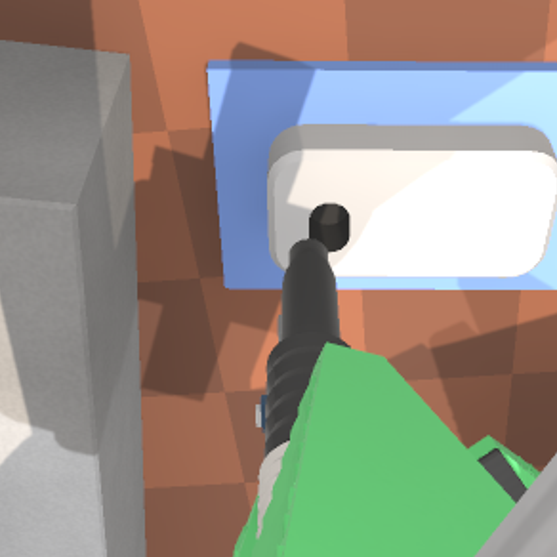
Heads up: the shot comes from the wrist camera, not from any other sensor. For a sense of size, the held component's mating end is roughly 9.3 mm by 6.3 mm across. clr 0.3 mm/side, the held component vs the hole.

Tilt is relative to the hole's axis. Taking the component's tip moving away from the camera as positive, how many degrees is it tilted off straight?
3°

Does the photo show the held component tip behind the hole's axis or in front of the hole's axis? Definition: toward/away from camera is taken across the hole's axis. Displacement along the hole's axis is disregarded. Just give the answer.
behind

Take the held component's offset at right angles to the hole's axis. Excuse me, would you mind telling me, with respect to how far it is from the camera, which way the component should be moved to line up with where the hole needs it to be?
Nearer the camera

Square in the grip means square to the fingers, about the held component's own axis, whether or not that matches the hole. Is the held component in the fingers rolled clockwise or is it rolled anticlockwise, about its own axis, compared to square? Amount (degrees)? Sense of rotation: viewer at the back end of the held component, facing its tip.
anticlockwise, 19°

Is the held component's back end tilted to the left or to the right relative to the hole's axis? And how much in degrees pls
right, 1°

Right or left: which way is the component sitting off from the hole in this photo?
left
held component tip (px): [308, 262]
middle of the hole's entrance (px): [329, 228]
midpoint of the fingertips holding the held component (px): [316, 427]
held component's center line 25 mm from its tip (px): [311, 361]
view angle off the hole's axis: 34°
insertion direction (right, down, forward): [0.00, -0.69, 0.72]
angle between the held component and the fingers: 3°
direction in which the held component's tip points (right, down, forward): [-0.02, -0.66, 0.75]
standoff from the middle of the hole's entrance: 7.8 mm
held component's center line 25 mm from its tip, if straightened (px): [308, 367]
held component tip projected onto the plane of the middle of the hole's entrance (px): [308, 234]
